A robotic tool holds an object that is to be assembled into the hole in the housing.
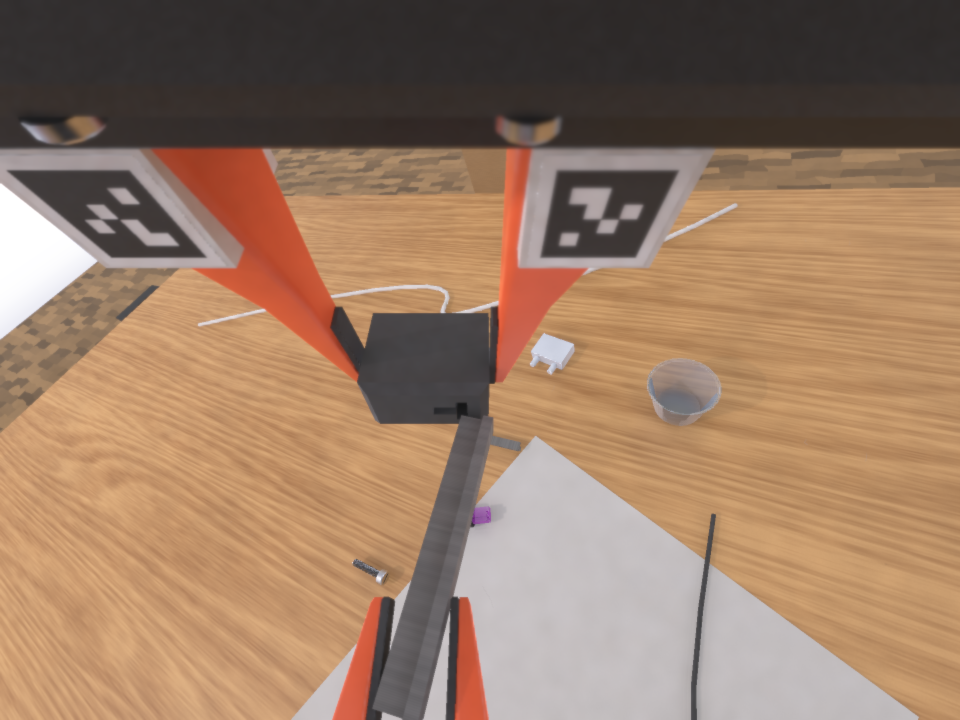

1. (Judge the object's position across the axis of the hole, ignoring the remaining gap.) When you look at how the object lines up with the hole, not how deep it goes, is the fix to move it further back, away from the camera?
No
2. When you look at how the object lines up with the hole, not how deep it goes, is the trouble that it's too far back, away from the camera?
Yes
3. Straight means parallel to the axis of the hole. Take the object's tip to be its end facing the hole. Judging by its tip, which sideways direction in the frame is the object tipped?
Right
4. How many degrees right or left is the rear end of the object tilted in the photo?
14° left.
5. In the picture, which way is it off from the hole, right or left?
right
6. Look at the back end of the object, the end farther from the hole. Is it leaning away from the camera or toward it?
Away
